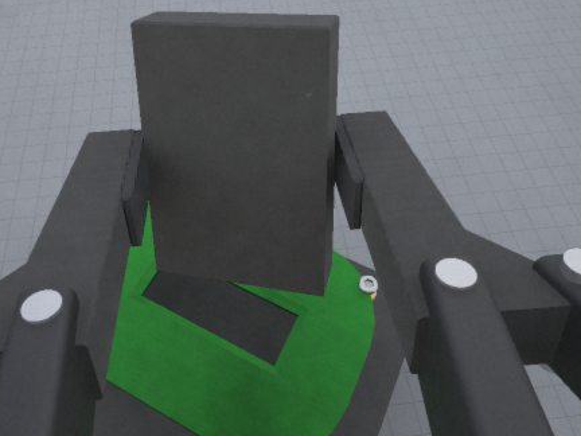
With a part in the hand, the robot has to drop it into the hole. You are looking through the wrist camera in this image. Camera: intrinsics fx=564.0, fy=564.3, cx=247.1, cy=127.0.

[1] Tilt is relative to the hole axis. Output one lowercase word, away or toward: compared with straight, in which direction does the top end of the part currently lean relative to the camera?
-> away
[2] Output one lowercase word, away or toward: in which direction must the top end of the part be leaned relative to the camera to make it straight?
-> toward
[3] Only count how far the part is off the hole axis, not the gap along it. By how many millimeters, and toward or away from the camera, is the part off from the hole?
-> 5.1 mm toward the camera.
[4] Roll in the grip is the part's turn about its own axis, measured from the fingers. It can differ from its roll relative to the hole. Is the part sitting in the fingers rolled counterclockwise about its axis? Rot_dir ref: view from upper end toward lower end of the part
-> No
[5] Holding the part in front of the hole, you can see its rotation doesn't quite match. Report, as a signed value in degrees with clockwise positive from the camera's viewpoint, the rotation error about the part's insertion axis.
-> -12 degrees
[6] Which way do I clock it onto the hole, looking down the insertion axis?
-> Clockwise
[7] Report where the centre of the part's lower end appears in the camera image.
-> (244,269)
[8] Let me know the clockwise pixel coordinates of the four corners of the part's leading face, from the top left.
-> (177,245), (329,267), (321,296), (159,270)
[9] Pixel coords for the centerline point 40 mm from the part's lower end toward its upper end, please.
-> (236,72)
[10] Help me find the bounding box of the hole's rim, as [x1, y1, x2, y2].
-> [140, 249, 298, 364]
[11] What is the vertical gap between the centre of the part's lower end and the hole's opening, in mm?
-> 27.1 mm
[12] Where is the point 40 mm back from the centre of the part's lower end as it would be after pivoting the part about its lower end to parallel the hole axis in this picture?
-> (239,142)
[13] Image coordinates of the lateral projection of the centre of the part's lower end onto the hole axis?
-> (211,248)
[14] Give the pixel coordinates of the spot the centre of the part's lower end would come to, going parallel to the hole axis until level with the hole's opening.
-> (246,321)
